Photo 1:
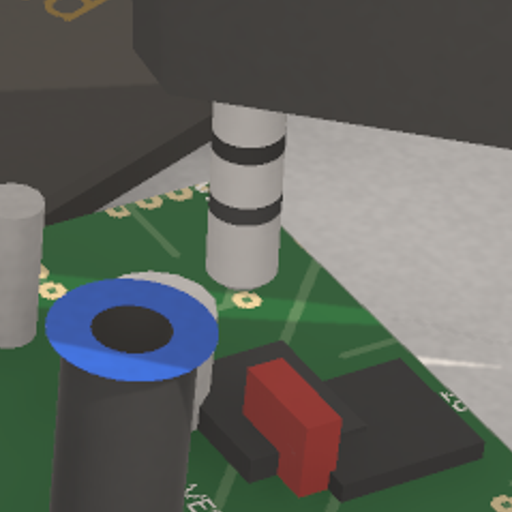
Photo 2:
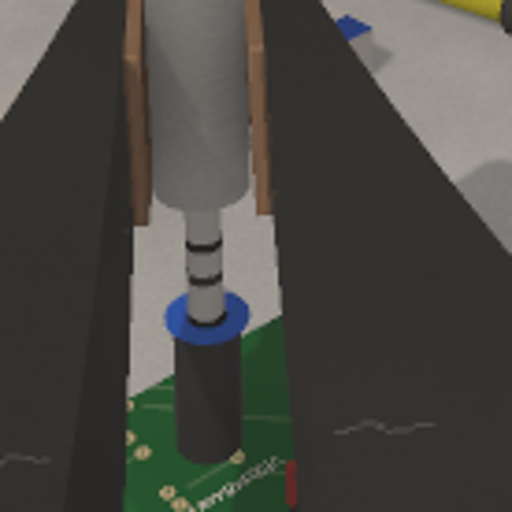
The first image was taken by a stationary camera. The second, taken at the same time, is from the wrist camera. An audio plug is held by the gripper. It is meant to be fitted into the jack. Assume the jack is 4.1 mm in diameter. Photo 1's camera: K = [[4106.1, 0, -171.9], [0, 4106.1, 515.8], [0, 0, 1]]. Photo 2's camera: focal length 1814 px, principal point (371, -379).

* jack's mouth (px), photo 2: (207, 316)
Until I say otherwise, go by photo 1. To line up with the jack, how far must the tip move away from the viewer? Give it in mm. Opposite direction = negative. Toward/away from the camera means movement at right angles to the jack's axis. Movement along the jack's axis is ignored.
0.3
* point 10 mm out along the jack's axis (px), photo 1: (146, 161)
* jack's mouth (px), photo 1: (131, 329)
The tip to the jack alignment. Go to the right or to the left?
left
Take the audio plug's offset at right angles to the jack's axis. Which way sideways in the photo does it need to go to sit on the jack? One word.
left
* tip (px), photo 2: (206, 314)
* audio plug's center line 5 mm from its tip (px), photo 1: (245, 191)
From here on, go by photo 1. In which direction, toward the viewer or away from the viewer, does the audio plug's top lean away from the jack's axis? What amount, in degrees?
toward, 0.9 degrees
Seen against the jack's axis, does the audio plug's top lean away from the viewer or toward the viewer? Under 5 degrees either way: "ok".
ok
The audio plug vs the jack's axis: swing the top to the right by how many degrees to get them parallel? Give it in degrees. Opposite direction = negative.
2.5
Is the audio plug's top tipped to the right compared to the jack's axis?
no
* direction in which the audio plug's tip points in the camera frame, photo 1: [0.02, 0.77, 0.63]
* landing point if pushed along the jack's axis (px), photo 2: (206, 349)
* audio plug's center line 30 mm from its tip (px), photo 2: (196, 30)
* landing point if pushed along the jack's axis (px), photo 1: (234, 342)
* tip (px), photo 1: (241, 275)
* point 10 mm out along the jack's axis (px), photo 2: (205, 229)
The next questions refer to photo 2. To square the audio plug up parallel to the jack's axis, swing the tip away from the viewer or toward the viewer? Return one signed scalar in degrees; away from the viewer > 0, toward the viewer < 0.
2.5
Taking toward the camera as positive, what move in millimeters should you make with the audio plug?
-5.1 mm
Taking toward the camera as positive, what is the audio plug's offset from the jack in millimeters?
5.1 mm
